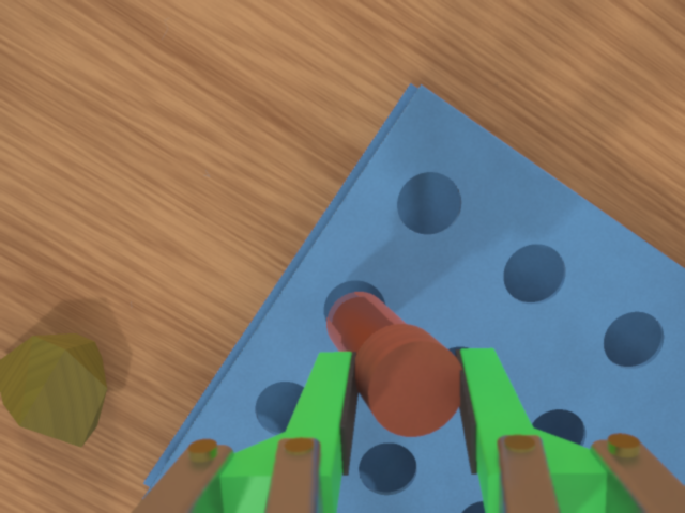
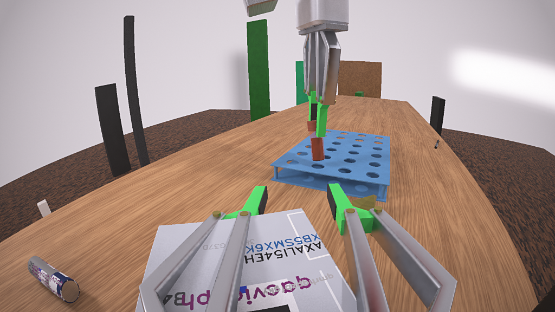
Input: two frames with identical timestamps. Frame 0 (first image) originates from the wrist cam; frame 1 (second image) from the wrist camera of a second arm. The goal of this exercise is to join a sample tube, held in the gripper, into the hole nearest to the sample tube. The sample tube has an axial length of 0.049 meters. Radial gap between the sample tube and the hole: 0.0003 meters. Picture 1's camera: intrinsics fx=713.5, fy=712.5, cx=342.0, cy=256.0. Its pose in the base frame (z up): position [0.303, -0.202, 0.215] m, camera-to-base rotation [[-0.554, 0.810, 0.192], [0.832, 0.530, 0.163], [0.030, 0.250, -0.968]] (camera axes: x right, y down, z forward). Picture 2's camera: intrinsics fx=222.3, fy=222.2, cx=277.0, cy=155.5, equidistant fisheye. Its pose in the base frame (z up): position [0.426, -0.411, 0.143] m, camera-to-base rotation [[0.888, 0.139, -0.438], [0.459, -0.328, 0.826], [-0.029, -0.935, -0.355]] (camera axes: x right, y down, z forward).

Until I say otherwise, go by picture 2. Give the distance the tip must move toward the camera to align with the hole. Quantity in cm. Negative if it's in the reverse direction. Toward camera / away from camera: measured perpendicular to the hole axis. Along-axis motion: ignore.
0.00
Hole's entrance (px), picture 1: [355, 310]
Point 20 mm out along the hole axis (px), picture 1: [358, 336]
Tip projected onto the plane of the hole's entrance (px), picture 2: [318, 166]
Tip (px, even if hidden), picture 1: [356, 321]
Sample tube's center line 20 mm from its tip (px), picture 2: [317, 144]

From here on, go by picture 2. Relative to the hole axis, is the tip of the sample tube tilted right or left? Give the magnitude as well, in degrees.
6.6° right

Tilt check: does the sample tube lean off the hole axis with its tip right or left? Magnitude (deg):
6.6° right
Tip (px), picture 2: [318, 159]
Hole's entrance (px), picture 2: [318, 166]

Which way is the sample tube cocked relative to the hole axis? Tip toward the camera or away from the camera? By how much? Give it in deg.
9.6° toward
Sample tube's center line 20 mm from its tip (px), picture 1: [377, 344]
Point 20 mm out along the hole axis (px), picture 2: [318, 151]
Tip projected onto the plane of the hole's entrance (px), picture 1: [355, 310]
